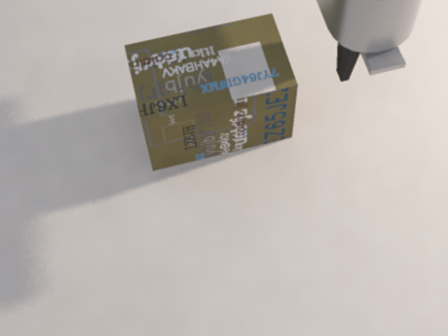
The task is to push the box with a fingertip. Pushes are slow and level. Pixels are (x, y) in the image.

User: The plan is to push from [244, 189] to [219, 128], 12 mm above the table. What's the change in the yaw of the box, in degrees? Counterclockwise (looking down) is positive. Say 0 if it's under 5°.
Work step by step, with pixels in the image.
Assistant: In the image, it goes mostly up.
The center of mass is at [211, 93]. Projected to the push's height, it's at [212, 111].
The push's line passes through the center of mass.
Pushing up, through the center of mass, slides it with almost no turn.
Answer: 0
